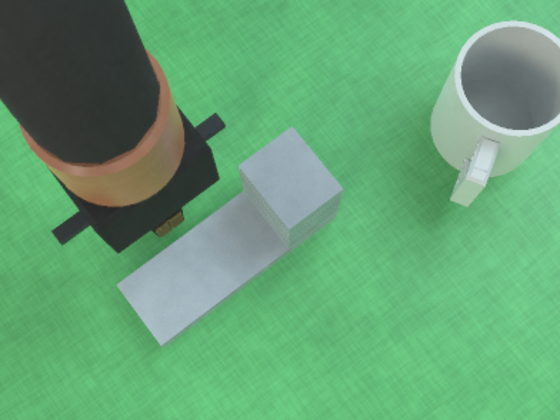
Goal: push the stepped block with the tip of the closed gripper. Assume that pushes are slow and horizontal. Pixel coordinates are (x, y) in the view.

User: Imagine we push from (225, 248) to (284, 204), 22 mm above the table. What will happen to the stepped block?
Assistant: It slides along with almost no turn.
